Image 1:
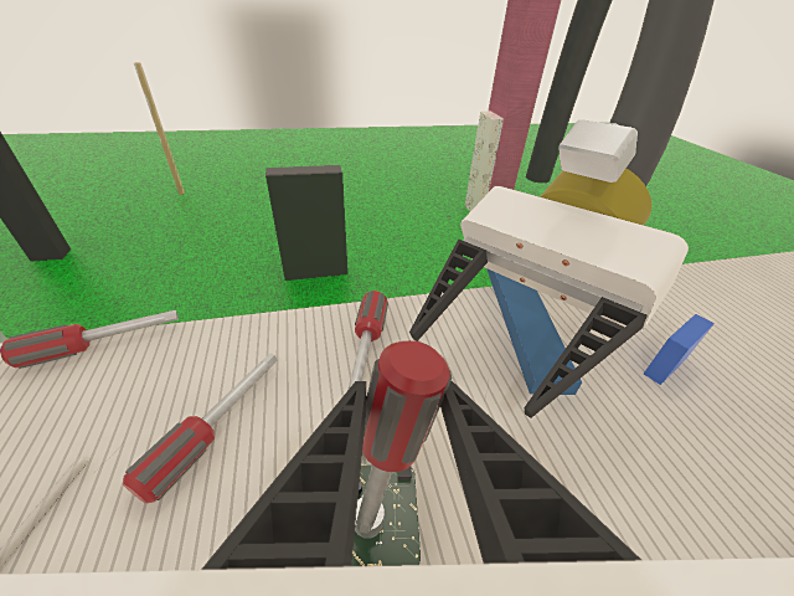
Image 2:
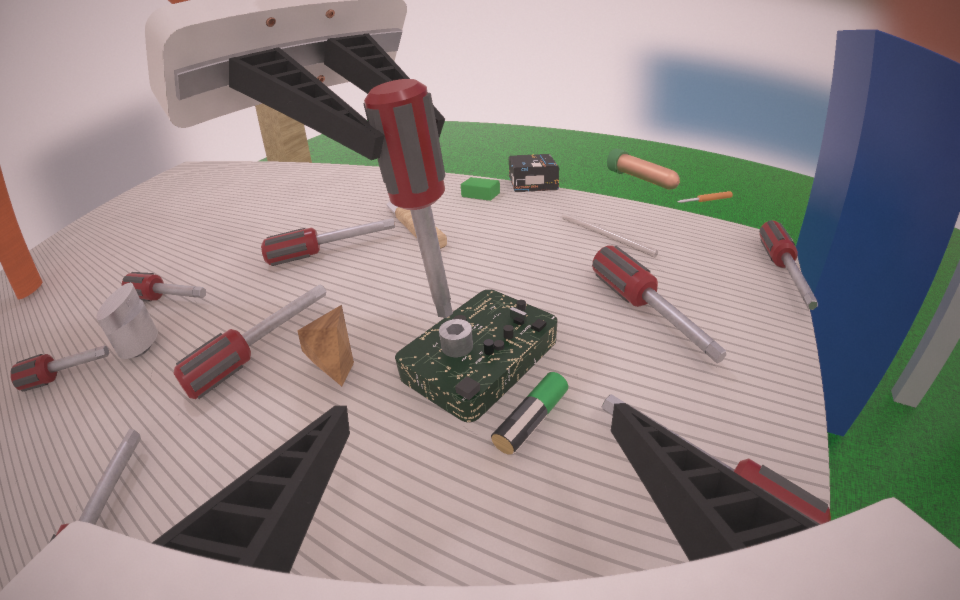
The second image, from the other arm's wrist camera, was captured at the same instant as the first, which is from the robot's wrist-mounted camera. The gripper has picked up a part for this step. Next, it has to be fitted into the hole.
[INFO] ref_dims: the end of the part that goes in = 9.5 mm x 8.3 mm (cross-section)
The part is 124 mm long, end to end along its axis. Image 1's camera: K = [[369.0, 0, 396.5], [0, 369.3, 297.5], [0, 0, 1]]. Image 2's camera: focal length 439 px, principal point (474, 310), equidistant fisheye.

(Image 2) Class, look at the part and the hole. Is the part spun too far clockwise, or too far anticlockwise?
clockwise
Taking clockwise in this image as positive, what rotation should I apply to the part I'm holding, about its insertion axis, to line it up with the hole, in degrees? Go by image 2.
-8°
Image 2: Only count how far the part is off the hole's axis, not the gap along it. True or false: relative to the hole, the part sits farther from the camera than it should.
True
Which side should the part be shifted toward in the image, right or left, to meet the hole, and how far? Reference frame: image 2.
Right, 4 mm
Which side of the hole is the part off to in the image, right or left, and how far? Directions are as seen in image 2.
Left, 4 mm
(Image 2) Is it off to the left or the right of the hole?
left
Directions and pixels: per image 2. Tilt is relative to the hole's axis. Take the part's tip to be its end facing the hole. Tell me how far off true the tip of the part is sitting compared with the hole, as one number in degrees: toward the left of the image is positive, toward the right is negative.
-4°
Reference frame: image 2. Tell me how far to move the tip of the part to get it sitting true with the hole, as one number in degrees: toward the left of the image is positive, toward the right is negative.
4°
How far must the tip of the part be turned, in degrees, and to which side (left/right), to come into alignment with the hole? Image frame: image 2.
4 degrees, left
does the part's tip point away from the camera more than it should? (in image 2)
yes
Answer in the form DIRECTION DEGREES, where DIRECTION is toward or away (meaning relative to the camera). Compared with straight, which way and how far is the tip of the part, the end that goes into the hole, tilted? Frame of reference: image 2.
away 8
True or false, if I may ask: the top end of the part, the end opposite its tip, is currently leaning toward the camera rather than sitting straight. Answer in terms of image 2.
True
